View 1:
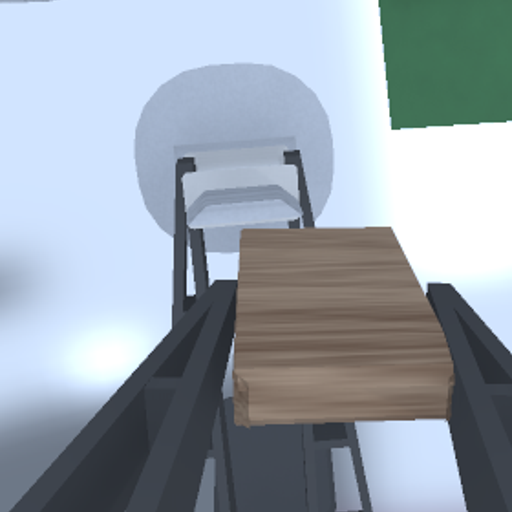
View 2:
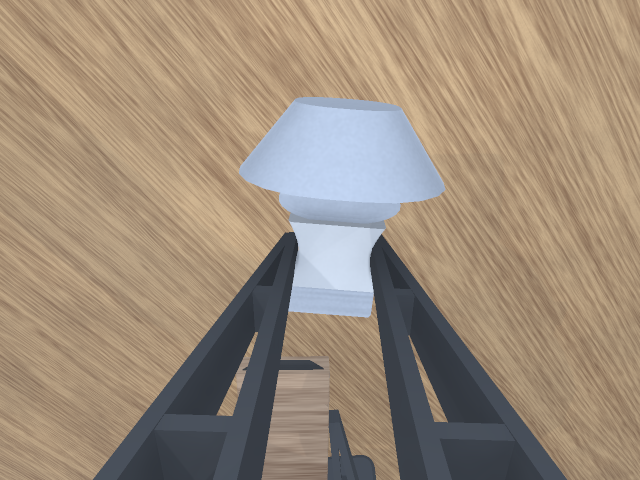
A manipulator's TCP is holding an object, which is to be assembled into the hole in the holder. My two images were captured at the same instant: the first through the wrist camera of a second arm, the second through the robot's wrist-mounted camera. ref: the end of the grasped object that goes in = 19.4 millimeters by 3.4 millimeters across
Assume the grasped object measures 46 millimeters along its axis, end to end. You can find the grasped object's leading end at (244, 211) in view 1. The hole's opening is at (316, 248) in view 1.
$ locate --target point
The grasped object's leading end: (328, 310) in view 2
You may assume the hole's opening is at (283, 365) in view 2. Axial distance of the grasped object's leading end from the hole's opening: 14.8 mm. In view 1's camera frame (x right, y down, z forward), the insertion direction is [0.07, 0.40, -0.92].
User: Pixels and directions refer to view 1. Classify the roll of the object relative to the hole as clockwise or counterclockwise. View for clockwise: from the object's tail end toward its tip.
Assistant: Clockwise

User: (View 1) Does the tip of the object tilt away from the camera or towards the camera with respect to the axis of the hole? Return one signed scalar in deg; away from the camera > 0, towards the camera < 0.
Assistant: +0.3

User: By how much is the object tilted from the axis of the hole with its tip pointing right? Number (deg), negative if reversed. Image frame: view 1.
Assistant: +3.7

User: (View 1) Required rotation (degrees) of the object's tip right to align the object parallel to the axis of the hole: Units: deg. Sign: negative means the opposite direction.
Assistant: -3.7

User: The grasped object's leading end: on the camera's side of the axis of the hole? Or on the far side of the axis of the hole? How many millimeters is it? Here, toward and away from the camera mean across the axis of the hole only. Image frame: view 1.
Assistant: Camera's side, 1.8 mm

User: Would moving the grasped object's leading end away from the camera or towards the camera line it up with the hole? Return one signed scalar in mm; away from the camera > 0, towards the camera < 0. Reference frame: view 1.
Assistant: +1.8
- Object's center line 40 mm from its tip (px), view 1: (234, 154)
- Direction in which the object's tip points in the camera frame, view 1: [0.13, 0.40, -0.91]
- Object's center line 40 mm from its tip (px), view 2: (344, 136)
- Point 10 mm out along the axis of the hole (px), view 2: (282, 330)
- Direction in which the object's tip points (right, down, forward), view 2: [-0.07, 0.91, 0.40]
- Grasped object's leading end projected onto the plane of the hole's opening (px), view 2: (327, 361)
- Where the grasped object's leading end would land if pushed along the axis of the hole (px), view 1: (243, 242)
